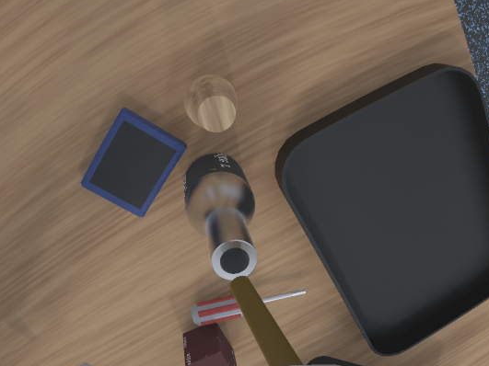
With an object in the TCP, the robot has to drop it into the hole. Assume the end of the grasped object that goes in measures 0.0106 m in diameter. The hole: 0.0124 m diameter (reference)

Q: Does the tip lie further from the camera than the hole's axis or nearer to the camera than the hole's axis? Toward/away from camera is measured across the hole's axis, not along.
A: Further
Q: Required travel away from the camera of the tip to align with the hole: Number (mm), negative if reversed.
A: -4.9
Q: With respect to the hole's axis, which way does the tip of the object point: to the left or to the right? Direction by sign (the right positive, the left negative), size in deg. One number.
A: -10
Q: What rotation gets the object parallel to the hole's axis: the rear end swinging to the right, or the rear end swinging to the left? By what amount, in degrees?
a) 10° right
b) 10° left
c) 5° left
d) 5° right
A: b
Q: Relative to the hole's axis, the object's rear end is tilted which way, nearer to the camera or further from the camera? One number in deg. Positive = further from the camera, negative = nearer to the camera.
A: 13
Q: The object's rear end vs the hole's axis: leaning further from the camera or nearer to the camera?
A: Further
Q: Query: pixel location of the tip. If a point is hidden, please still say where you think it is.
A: (239, 283)
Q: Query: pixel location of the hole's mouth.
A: (234, 261)
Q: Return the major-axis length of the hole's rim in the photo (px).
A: 30 px
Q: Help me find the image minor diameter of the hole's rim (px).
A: 26 px
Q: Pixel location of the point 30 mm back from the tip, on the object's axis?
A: (270, 338)
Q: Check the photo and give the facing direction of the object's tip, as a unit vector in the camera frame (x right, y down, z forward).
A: [-0.45, -0.61, 0.65]
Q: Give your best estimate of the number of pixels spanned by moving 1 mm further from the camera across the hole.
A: 2.1
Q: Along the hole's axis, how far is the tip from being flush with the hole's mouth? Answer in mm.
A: 9.9 mm
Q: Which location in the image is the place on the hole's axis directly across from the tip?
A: (238, 273)
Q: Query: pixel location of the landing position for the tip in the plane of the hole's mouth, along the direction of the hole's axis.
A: (236, 271)
